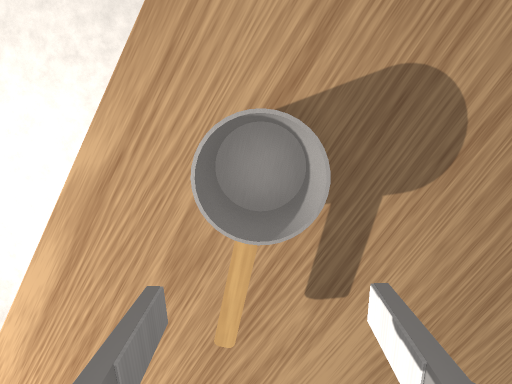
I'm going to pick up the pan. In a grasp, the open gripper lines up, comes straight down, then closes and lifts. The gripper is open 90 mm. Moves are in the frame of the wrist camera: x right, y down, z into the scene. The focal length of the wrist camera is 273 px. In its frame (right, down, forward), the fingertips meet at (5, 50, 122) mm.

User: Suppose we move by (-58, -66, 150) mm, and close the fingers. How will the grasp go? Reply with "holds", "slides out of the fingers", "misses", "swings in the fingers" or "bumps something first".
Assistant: holds

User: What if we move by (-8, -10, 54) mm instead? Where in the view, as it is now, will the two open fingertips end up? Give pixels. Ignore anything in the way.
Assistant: (181, 254) and (321, 252)

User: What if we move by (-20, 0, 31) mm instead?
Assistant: (149, 281) and (309, 279)

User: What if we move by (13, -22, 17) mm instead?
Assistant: (203, 248) and (380, 245)

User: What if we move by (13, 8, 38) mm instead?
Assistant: (209, 291) and (364, 289)

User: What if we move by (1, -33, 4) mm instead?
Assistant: (172, 229) and (367, 225)

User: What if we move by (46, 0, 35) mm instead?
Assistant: (265, 279) and (424, 277)

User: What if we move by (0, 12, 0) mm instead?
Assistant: (166, 331) and (368, 329)

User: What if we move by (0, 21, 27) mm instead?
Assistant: (182, 323) and (348, 322)
